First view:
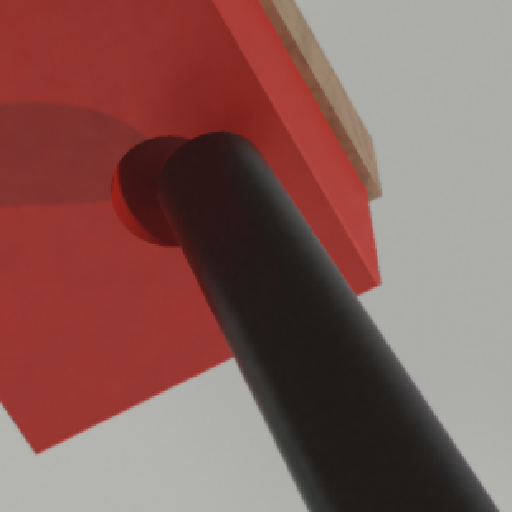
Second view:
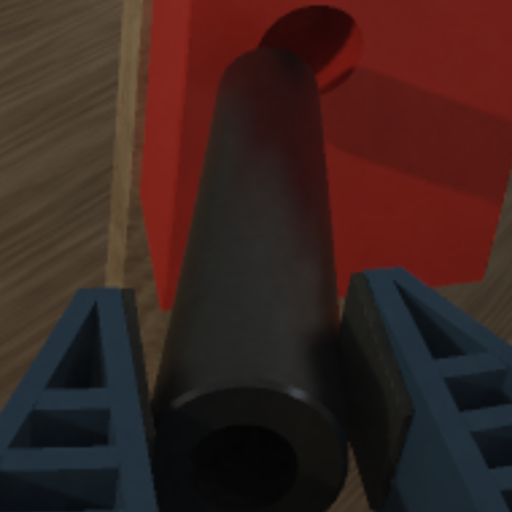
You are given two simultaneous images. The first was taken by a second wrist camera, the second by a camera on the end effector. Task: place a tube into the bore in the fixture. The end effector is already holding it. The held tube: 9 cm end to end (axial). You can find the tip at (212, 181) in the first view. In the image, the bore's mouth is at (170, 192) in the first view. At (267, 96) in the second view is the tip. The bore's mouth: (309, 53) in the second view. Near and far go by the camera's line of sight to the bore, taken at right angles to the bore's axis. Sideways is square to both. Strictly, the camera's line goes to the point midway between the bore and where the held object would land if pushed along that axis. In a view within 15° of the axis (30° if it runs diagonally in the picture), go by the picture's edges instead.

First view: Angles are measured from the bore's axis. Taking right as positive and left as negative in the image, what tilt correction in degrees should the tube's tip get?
21°
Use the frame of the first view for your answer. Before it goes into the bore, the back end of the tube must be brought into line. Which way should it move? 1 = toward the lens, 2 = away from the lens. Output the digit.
1
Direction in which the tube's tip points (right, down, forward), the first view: [-0.35, -0.38, 0.86]
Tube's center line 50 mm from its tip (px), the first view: (386, 486)
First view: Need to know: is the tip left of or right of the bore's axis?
Right
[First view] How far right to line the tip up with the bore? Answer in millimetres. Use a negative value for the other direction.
-4.6
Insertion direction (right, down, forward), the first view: [-0.01, -0.25, 0.97]
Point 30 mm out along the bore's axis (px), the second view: (368, 184)
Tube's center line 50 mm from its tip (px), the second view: (260, 240)
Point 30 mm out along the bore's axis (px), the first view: (142, 310)
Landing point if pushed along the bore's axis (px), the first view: (216, 156)
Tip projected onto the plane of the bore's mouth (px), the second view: (256, 64)
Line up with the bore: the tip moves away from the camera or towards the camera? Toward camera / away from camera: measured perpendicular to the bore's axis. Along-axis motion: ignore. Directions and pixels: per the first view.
Away
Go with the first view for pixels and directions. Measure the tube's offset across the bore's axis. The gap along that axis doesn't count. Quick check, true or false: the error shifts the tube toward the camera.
True
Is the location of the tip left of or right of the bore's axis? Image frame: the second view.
Left
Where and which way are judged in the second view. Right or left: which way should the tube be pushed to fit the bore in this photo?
It should be pushed to the right.
